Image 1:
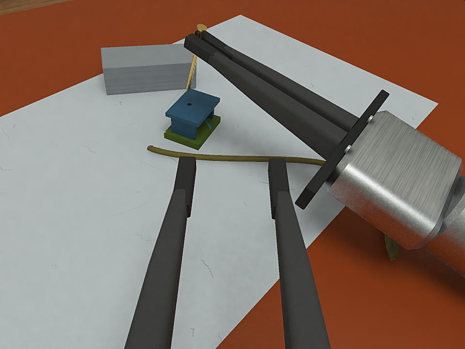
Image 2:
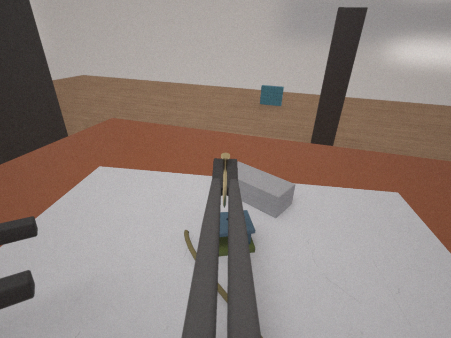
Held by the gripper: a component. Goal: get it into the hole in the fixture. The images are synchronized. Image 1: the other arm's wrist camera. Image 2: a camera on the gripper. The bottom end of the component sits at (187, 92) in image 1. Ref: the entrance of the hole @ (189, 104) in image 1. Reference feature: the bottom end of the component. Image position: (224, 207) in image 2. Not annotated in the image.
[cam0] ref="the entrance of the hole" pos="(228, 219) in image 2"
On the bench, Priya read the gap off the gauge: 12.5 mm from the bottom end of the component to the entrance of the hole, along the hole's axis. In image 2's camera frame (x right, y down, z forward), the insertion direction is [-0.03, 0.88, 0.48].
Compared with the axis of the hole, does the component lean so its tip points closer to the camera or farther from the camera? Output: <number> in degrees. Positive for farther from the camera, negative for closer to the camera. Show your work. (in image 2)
If it were straight, the component would be seen about 53° from end-on
It's seen about 40° from end-on
Its back end leans 53 - 40 = 13° closer to the camera, so its tip points farther from the camera
Answer: 13

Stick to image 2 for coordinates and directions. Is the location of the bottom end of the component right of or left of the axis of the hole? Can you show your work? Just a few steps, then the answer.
Tip at (224, 207), hole at (228, 219)
Gap along the axis ≈ 12.5 mm
Pushed straight in, it lands at (223, 219)
Its miss has a component of 4.3 px left
Scale that way ≈ 1.17 px/mm
Offset = 4.3 / 1.17 = 3.7 mm
Answer: left

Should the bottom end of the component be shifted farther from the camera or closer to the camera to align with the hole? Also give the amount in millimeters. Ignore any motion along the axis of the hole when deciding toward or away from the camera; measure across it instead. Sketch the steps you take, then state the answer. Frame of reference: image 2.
Image 2: tip at (224, 207), hole at (228, 219)
Image 1: tip at (187, 92), hole at (189, 104)
Let g be the gap along the axis, d the offset away from image 2's camera, and s the offset to the right in image 2
s ≈ -3.7 mm
In image 2 it looks 9.0 mm out along the axis: 0.77 g + 0.64 d + 0.01 s = 9.0
In image 1 it looks -1.6 mm across the axis (right is positive): -0.77 d + 0.63 s = -1.6
Solving: g = 12.5 mm, d = -0.9 mm
Answer: 0.9 mm farther
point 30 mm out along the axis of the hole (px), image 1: (189, 68)
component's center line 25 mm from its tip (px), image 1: (193, 65)
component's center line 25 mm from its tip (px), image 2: (224, 186)
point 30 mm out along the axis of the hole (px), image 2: (229, 189)
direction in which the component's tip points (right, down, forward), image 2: [-0.02, 0.76, 0.65]
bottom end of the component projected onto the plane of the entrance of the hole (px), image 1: (187, 106)
